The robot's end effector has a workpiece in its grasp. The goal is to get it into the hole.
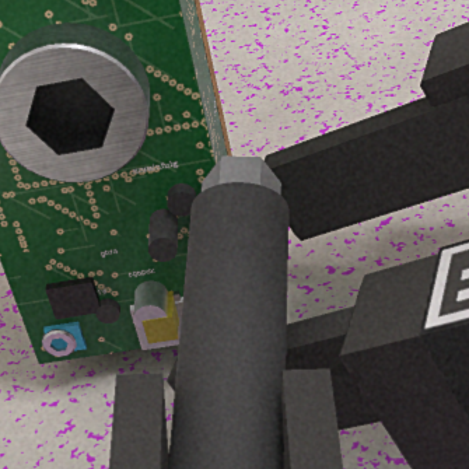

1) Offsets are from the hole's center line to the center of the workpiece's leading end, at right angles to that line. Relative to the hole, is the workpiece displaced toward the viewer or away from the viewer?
Away from the viewer
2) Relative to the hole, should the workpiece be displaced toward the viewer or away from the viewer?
Toward the viewer
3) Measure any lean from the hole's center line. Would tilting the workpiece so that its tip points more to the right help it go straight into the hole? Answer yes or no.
no
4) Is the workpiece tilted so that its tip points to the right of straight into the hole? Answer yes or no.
yes
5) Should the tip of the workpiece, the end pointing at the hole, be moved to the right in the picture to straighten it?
No
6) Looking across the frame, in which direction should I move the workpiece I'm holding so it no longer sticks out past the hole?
To the left.
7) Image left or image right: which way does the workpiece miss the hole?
Image right
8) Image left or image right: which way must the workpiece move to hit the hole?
Image left
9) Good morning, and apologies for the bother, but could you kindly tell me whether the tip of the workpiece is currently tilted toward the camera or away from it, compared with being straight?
Toward
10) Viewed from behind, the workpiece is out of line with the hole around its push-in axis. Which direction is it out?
Clockwise
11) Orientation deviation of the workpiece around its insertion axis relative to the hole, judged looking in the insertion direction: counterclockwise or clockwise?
clockwise
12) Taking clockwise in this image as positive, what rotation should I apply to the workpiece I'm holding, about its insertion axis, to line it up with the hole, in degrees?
-9°
